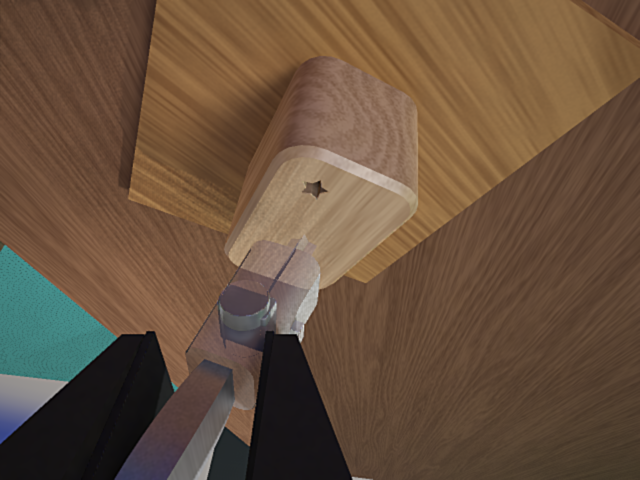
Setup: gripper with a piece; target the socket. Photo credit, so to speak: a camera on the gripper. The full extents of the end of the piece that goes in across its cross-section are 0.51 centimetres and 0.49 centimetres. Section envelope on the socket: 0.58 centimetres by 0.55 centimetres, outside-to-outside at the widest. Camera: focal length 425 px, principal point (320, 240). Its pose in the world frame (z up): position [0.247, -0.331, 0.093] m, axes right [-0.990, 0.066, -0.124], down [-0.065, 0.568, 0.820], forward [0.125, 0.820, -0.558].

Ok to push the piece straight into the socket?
Not yet. Tilt the piece's rear end 15° right and 16° to the far side, pivoting on its tip. Roll it 25° clockwise, as seen from its rear end. Then slide it straight in.
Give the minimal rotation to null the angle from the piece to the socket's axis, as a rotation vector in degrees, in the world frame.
[-18, -12, 0]
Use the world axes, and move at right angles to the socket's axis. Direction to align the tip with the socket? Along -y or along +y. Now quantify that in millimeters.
-y, 0.1 mm
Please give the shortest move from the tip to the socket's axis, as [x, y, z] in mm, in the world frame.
[0.0, -0.1, 0.0]
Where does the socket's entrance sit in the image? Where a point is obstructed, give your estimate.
(313, 189)
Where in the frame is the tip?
(304, 245)
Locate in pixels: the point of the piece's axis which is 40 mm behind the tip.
(182, 442)
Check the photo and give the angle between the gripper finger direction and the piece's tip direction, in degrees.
20°
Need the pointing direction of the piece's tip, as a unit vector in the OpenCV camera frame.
[0.33, -0.58, 0.75]
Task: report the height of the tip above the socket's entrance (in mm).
13.9 mm
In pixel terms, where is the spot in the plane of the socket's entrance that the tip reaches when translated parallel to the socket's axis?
(313, 189)
